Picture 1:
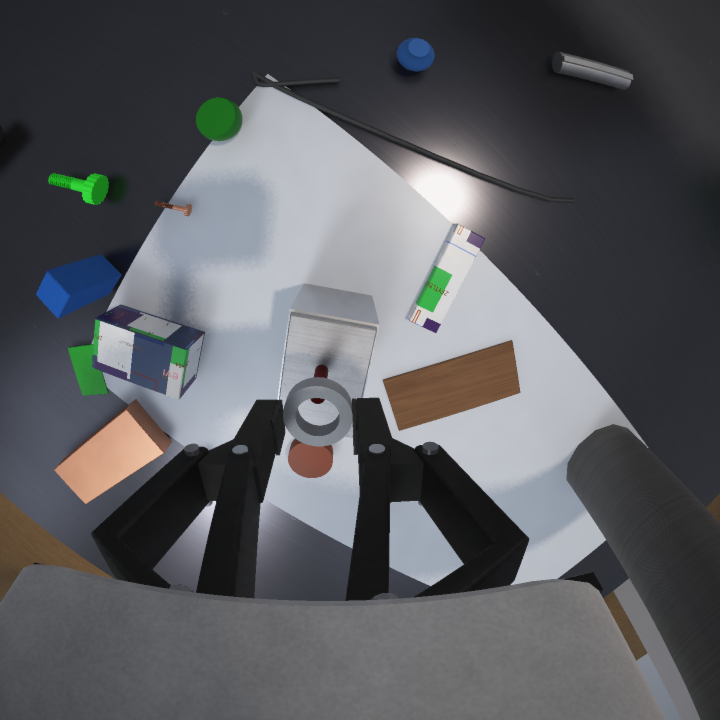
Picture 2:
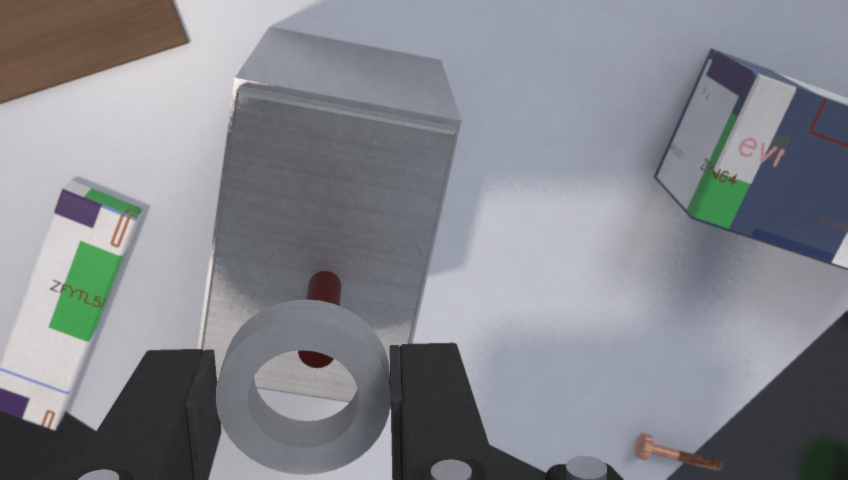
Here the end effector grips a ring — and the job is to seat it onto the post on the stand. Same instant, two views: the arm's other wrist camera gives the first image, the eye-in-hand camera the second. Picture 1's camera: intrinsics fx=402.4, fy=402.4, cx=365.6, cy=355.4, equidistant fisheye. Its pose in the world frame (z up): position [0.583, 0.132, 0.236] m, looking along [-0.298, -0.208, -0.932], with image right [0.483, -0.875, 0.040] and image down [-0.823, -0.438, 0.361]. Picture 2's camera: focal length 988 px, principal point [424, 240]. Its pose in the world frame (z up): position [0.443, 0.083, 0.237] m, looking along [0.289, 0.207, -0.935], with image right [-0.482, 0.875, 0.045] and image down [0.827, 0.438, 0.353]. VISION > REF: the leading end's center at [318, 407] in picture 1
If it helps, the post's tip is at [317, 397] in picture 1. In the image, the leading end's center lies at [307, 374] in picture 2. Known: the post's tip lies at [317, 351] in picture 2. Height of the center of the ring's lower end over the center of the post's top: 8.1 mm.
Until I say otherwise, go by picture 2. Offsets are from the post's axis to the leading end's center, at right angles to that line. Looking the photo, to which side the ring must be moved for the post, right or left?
Right
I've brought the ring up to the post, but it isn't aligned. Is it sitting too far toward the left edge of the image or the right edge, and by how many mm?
The left edge, 1 mm
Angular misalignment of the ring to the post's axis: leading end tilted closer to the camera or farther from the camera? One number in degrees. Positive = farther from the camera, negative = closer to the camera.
1
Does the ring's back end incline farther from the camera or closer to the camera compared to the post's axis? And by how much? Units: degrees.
closer, 1°
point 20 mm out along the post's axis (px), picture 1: [313, 422]
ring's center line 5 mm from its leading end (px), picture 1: [318, 413]
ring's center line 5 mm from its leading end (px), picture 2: [304, 390]
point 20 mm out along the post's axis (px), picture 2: [309, 415]
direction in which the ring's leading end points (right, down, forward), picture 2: [-0.05, -0.34, 0.94]
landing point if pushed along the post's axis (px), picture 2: [310, 350]
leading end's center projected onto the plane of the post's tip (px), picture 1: [320, 397]
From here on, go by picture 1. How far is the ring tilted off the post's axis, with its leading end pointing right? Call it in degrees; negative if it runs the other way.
0
